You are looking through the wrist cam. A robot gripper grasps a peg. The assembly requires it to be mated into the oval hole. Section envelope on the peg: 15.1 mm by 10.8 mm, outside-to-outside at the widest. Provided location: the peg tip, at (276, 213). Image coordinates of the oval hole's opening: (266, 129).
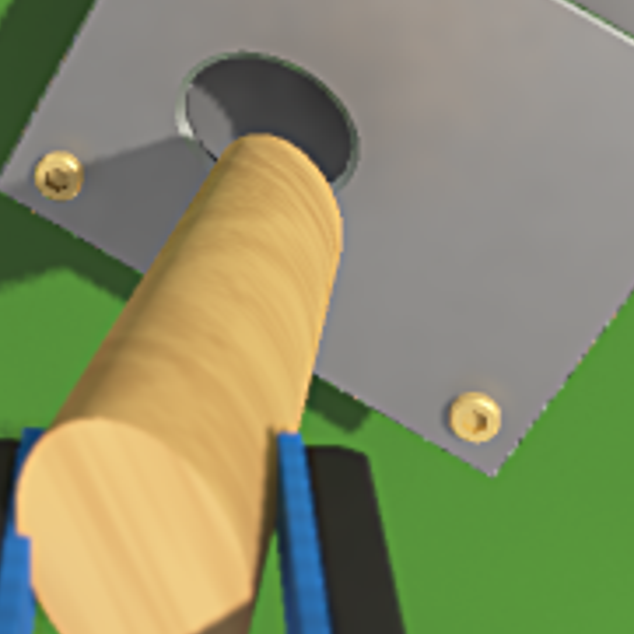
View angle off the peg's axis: 16 deg
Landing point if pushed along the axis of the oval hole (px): (292, 157)
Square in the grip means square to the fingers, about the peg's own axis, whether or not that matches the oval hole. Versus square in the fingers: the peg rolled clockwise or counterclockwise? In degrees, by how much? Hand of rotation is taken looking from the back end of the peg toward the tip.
Counterclockwise, 27 deg
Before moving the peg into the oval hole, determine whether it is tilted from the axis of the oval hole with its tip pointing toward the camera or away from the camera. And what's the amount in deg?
Away, 9 deg
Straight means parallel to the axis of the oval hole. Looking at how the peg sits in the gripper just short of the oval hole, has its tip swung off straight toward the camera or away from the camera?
Its tip has swung 9° away from the camera.
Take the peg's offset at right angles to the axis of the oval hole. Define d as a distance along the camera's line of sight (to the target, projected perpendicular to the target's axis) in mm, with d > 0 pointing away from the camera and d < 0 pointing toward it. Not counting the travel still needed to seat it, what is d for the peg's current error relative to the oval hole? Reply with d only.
2.0
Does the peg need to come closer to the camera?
Yes.
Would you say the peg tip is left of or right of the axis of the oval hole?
Right
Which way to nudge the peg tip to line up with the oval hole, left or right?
Left
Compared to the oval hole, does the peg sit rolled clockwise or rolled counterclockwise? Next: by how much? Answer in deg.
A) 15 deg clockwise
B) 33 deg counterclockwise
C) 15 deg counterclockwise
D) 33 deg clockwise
D
